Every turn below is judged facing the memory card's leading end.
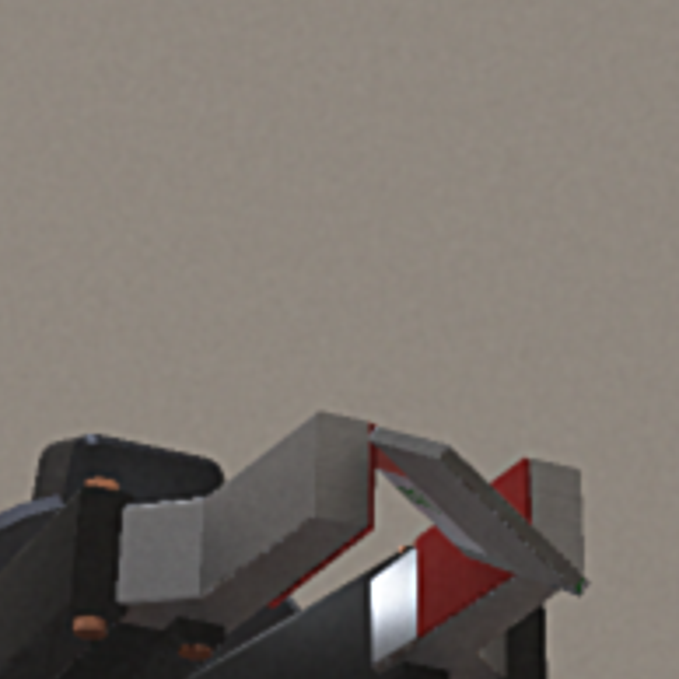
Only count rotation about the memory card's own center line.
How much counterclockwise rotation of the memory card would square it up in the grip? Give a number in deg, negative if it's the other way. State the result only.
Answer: +30
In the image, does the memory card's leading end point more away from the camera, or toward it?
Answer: Toward
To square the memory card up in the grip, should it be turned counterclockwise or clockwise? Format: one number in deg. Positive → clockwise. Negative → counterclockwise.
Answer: -30
